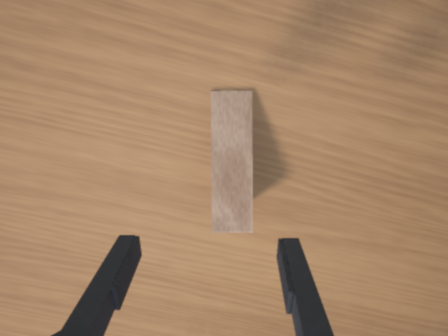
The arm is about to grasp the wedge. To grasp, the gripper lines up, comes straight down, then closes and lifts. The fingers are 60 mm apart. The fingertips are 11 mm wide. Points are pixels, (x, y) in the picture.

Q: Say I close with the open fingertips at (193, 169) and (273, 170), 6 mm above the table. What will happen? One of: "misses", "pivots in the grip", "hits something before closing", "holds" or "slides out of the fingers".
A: holds
